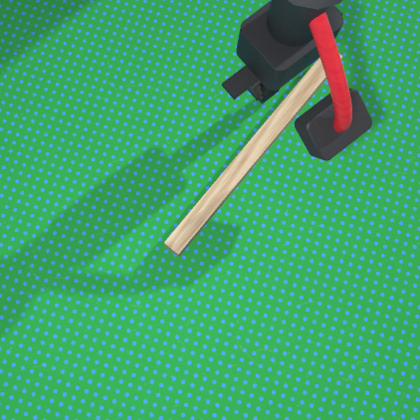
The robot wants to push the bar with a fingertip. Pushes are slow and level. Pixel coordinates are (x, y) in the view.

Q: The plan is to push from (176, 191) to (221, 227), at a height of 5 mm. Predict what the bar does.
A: It slides, and turns counterclockwise by about 15° (seen from above).

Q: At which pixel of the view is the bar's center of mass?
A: (254, 150)

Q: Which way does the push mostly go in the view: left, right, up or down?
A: right
